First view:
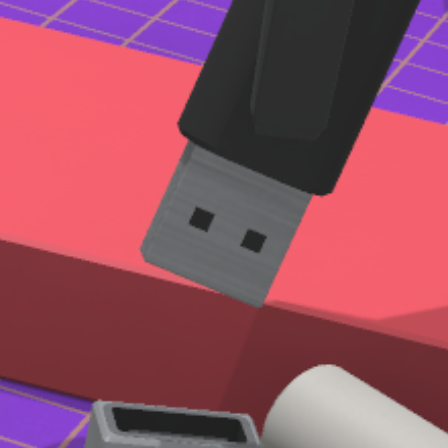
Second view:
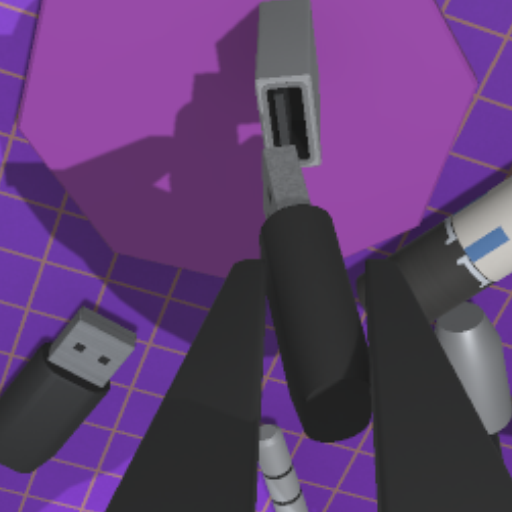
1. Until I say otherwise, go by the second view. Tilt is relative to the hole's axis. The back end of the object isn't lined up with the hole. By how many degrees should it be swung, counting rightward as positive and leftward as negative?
-11.7°

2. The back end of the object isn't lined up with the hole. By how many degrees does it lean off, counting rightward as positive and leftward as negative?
+11.7°

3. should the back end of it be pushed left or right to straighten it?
left

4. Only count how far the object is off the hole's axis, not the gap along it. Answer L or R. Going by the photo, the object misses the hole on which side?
L

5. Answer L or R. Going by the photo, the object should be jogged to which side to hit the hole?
R

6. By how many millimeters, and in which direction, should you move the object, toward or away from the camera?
1.1 mm away from the camera

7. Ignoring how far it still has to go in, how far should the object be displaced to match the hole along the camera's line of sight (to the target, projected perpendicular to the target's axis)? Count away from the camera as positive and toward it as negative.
+1.1 mm

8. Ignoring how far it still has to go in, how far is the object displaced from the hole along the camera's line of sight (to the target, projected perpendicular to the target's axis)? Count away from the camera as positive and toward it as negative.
-1.1 mm

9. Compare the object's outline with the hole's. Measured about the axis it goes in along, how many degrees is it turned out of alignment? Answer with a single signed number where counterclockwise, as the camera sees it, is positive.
-5.6 degrees

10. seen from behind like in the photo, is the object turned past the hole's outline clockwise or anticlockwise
clockwise

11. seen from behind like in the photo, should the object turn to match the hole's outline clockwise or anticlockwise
anticlockwise

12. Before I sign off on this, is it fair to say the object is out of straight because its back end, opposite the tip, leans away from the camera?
Yes
